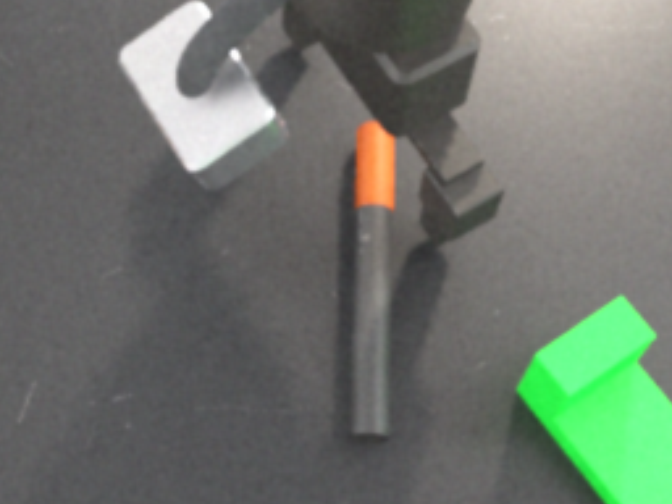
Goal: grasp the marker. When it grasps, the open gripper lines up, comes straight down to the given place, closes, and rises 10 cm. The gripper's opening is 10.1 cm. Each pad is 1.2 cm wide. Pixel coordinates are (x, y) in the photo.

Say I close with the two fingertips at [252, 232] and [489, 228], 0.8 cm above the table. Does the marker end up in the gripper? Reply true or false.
true
